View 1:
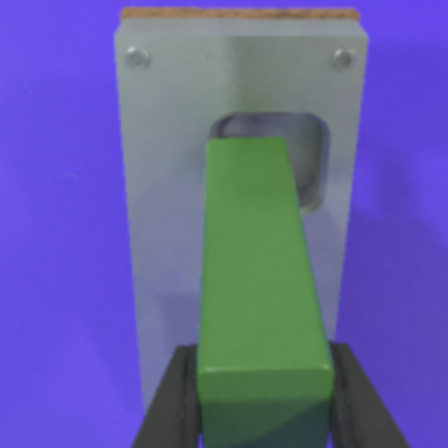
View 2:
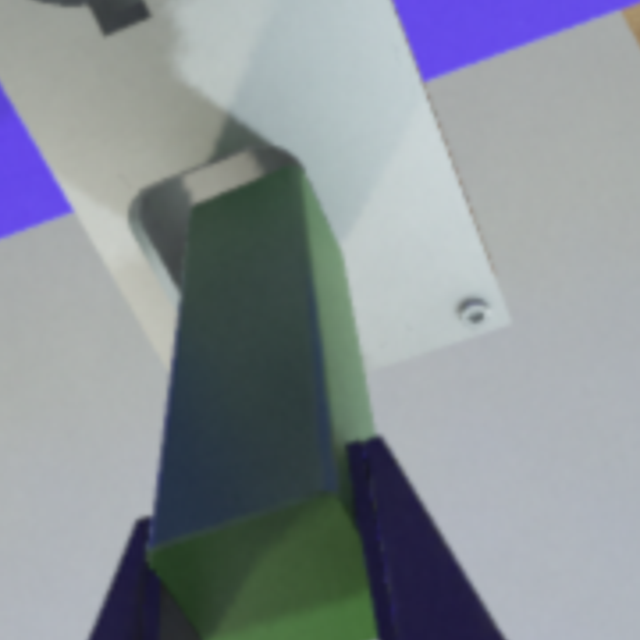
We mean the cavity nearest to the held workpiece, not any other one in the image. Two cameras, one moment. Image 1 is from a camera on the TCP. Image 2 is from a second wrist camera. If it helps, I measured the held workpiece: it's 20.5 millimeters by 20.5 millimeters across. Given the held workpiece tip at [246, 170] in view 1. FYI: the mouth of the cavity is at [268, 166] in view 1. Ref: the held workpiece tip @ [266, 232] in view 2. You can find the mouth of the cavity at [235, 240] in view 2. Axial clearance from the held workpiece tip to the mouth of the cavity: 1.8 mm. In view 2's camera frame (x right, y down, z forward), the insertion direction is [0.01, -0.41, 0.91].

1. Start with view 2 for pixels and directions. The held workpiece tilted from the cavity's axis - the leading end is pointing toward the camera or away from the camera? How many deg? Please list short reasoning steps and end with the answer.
Leading end at [266, 232]
50 mm back along its center line: [274, 449]
If it were straight, that would be at [286, 460]
The difference has a component of 11.2 px toward the camera
At about 6.38 px/mm, that's 11.2 / 6.38 = 1.8 mm
Its tail end leans asin(1.8 / 50) = 2° that way, so its leading end points away from the camera
Answer: away, 2 degrees
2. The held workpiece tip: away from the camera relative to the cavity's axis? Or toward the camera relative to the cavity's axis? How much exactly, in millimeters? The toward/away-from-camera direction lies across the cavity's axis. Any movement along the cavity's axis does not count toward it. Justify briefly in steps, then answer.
View 2: leading end at [266, 232], cavity at [235, 240]
View 1: leading end at [246, 170], cavity at [268, 166]
Let g be the gap along the axis, d the offset away from view 2's camera, and s the offset to the right in view 2
s ≈ 5.3 mm
In view 2 it looks -1.1 mm out along the axis: 0.54 g + 0.84 d - 0.03 s = -1.1
In view 1 it looks 0.4 mm out along the axis: 0.5 g - 0.76 d - 0.41 s = 0.4
Solving: g = 1.7 mm, d = -2.2 mm
Answer: toward, 2.2 mm
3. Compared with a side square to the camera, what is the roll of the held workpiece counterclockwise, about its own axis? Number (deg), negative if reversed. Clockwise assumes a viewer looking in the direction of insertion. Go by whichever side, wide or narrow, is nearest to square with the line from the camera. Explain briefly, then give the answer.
Across its leading end, its midline runs from [212, 254] to [322, 210]
Square to the camera, that would run from [206, 234] to [327, 230]
So it's rolled about 23° counterclockwise
Answer: +23
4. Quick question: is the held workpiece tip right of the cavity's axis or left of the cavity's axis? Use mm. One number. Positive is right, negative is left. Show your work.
Leading end at [266, 232], cavity at [235, 240]
Gap along the axis ≈ 1.8 mm
Pushed straight in, it lands at [266, 227]
Its miss has a component of 31.2 px right
Scale that way ≈ 5.84 px/mm
Offset = 31.2 / 5.84 = 5.3 mm
Answer: +5.3
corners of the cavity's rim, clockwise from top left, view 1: [214, 117], [326, 118], [317, 212], [215, 211]
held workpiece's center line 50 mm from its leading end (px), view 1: [258, 317]
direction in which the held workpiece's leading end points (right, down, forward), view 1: [-0.01, -0.45, 0.89]
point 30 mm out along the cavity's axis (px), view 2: [239, 355]
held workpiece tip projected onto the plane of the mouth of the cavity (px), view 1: [246, 167]
